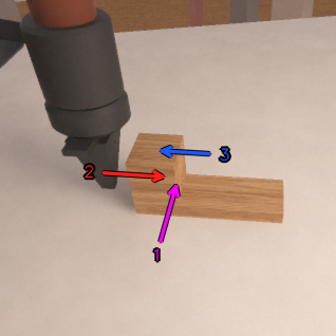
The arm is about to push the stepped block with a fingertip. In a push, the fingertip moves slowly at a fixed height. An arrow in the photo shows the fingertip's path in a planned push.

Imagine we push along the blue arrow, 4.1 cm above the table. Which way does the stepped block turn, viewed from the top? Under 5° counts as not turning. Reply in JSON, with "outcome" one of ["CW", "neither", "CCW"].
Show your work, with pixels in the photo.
The push goes from (209, 153) to (162, 150).
In the photo, it goes mostly left.
The center of mass is at (186, 183). Projected to the push's height, it's at (184, 166).
The push's line passes above the center of mass.
Pushing left, above the center of mass, turns it counterclockwise.
Answer: {"outcome": "CCW"}
